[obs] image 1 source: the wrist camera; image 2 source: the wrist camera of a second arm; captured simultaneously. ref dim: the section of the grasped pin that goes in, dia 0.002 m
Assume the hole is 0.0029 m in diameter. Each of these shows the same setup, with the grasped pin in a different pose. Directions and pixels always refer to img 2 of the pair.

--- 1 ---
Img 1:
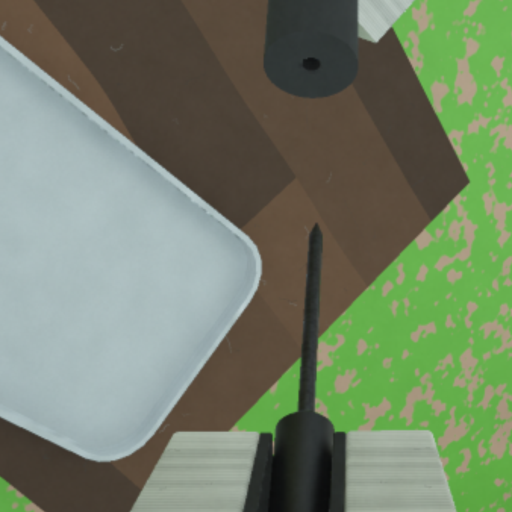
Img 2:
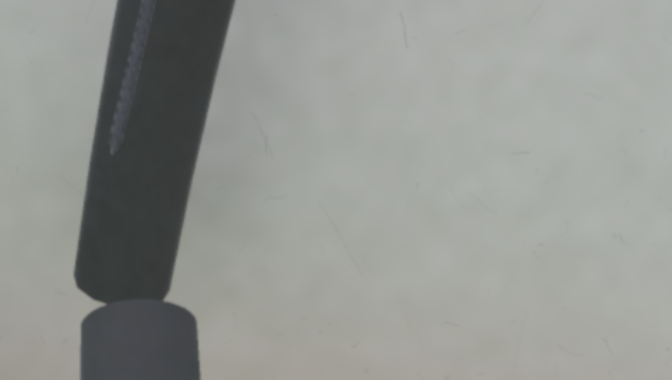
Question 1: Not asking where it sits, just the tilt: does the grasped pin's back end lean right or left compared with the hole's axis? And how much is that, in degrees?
Right, 13°
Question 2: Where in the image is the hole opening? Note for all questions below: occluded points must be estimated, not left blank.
(139, 327)
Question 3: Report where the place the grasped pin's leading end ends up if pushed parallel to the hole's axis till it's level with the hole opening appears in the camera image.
(114, 330)

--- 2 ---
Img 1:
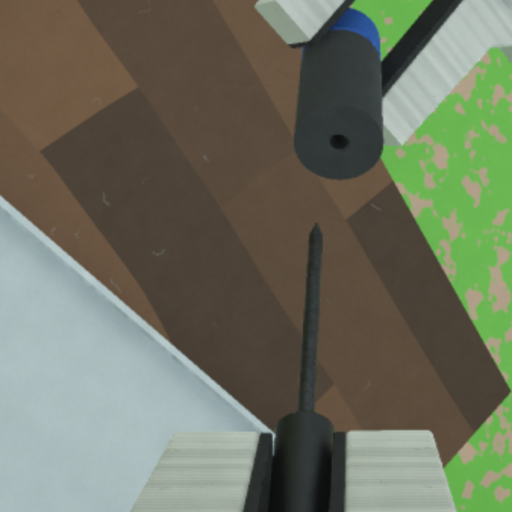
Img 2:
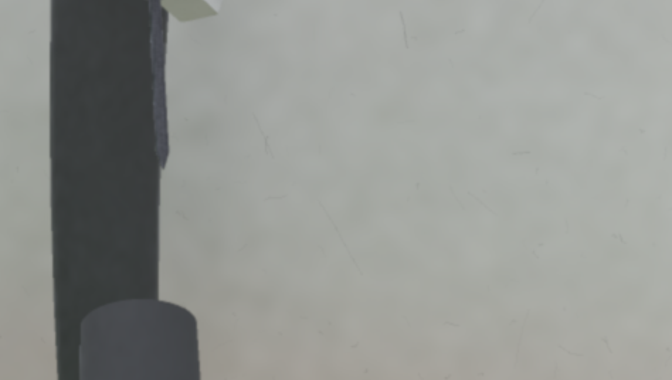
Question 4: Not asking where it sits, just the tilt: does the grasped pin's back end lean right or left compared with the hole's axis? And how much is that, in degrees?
0°
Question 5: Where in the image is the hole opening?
(139, 327)
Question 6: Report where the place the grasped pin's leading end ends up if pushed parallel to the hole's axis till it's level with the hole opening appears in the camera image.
(171, 326)

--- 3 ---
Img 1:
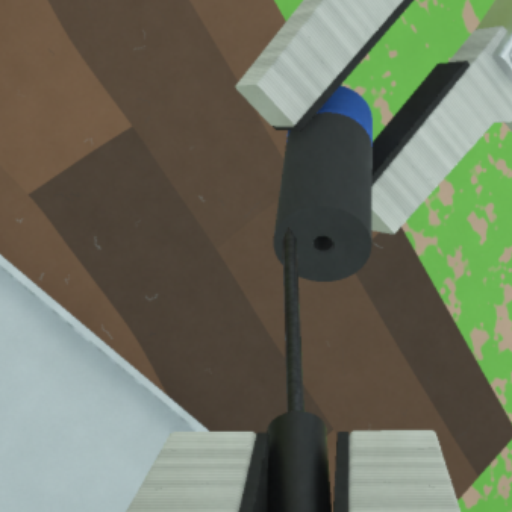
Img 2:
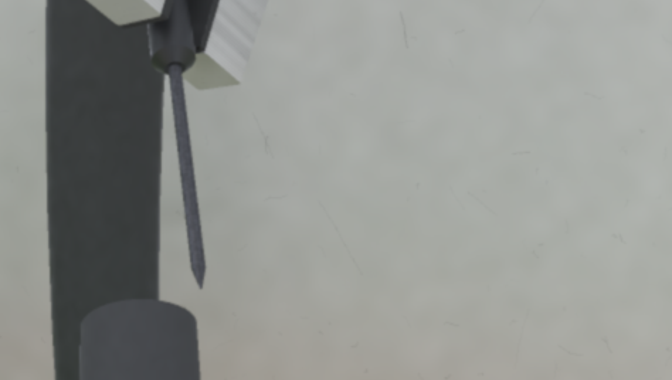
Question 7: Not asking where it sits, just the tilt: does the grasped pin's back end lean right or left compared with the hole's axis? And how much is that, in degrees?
Left, 3°
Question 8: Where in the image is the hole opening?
(139, 327)
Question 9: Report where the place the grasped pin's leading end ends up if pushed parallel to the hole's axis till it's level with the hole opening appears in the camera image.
(203, 320)

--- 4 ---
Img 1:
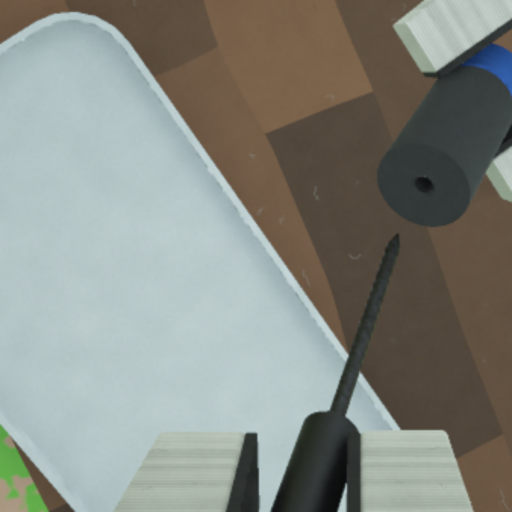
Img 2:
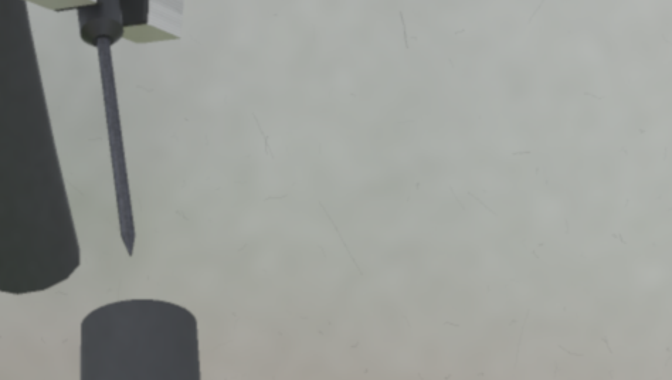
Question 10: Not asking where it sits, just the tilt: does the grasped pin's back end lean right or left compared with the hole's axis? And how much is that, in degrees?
Left, 5°
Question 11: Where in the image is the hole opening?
(139, 327)
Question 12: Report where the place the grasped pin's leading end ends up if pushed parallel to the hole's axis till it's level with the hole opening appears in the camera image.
(132, 329)
